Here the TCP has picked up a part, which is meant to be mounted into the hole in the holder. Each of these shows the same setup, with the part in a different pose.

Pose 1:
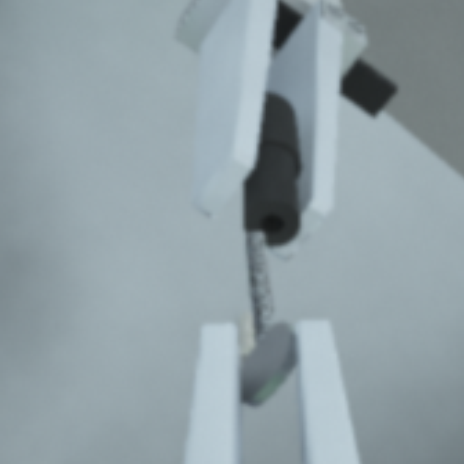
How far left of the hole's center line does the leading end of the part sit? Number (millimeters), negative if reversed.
4
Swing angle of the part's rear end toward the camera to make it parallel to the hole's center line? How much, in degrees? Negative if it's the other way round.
-0.1
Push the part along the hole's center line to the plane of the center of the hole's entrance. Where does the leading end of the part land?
(254, 217)
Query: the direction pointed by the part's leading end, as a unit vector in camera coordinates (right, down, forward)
[-0.17, -0.62, 0.77]

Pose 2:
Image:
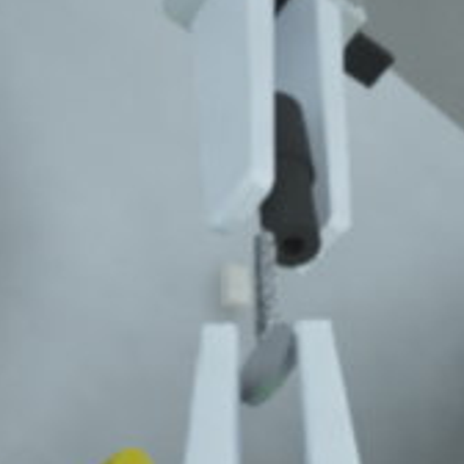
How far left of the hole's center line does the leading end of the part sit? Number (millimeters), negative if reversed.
5
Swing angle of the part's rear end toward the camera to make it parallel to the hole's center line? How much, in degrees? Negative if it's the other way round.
-6.0
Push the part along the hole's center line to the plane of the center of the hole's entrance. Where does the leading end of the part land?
(263, 237)
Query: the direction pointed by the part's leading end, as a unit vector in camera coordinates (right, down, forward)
[-0.12, -0.62, 0.77]

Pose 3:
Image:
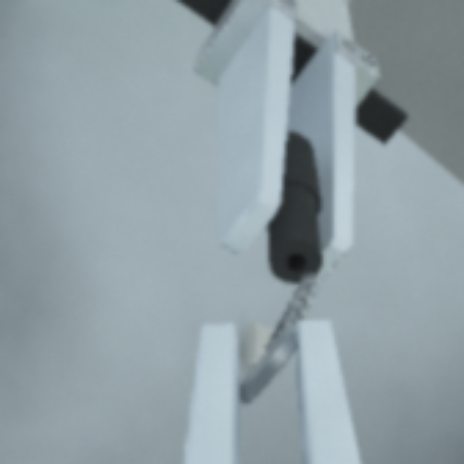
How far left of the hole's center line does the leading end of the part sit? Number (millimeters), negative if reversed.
-3
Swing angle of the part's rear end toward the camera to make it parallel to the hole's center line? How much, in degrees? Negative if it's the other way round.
-16.8
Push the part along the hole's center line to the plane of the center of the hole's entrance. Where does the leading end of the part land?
(306, 244)
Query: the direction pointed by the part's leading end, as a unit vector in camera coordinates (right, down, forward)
[0.12, -0.39, 0.91]

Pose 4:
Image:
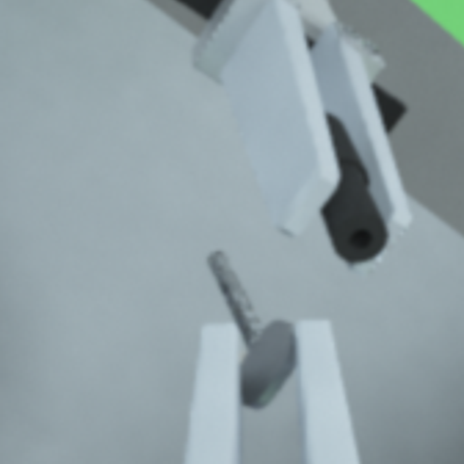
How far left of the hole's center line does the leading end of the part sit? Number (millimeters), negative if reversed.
29
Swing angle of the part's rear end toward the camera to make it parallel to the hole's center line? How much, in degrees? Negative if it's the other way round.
-1.1
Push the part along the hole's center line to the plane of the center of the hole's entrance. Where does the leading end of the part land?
(216, 255)
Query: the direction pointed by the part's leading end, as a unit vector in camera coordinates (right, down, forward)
[-0.37, -0.52, 0.77]

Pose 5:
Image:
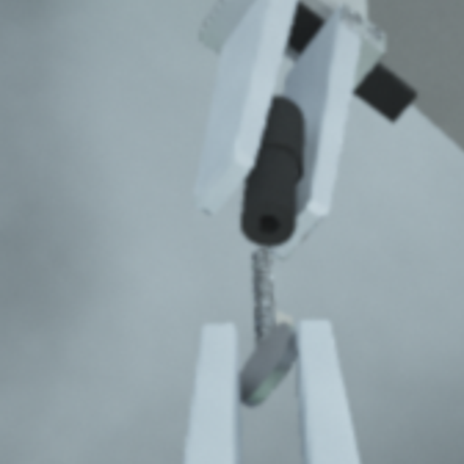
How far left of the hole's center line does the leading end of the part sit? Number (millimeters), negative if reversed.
1
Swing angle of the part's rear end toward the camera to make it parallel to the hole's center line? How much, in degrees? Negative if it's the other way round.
-6.6
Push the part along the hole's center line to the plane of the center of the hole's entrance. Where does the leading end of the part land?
(264, 221)
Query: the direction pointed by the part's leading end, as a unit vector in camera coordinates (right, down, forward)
[-0.14, -0.54, 0.83]
